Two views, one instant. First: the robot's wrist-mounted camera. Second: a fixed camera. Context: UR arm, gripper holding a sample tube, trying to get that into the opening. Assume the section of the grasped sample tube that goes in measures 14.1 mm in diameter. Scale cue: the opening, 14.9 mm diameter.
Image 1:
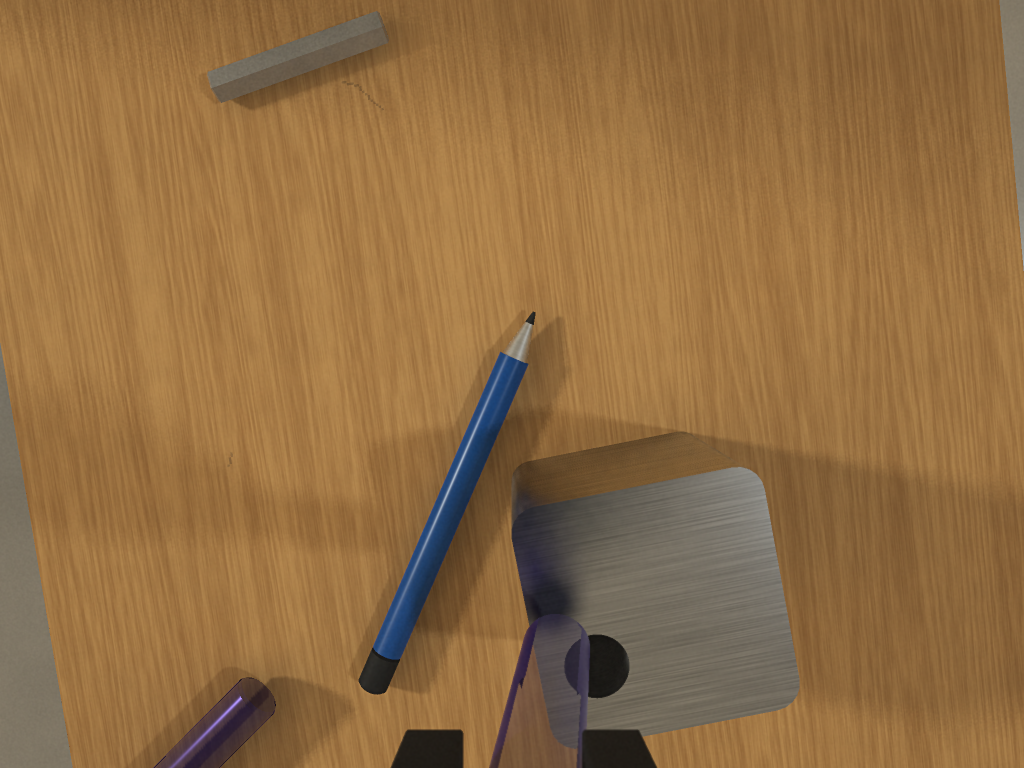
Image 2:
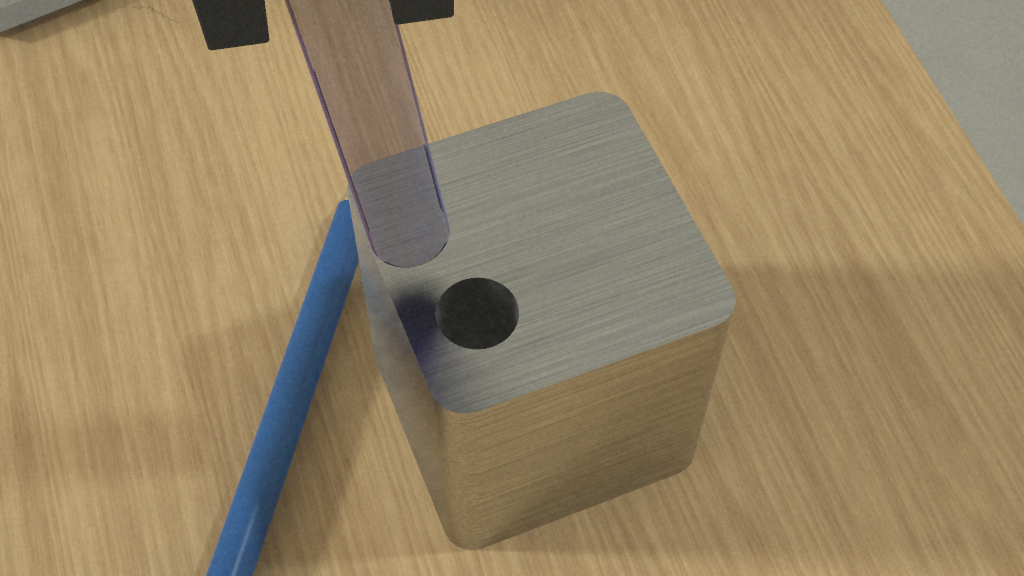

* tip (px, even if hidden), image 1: (556, 645)
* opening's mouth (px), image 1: (596, 666)
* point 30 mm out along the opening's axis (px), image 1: (612, 729)
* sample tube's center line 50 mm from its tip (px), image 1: (538, 762)
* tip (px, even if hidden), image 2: (410, 236)
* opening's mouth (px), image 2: (477, 312)
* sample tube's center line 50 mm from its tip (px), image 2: (351, 42)
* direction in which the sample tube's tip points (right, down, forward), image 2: [0.11, 0.52, 0.85]
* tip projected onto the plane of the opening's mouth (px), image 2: (414, 275)
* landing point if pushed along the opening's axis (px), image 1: (553, 624)

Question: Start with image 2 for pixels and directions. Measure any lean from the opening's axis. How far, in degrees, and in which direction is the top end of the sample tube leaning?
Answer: 6° to the left

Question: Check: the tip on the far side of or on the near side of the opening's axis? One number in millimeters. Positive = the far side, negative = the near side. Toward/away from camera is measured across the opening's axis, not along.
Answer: 8.8

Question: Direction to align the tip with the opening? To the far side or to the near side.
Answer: near side
